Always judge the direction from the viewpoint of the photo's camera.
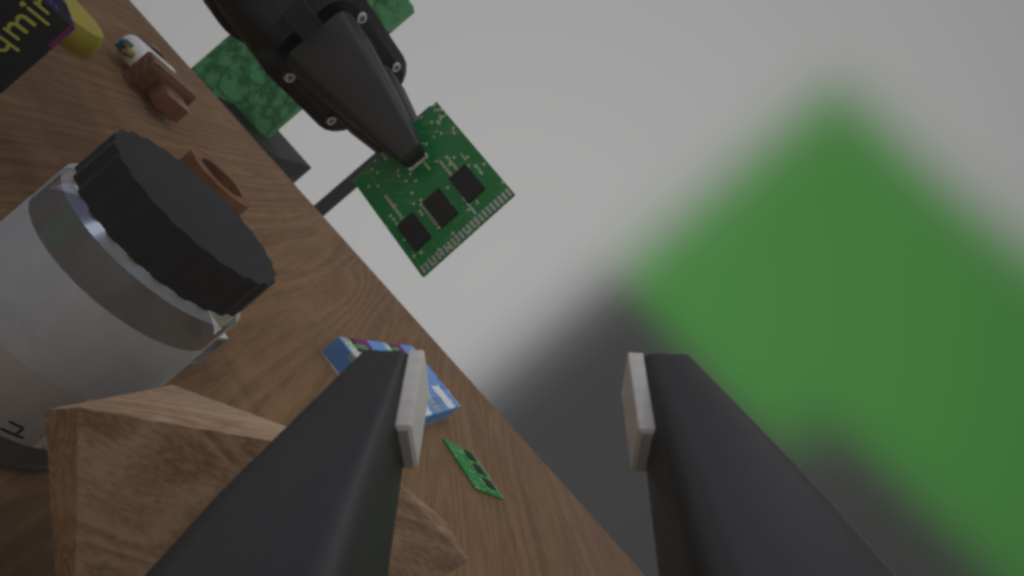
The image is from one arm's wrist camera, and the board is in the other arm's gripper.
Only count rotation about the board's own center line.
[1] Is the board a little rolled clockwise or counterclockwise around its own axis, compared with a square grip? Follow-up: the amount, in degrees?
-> Counterclockwise, 7 deg
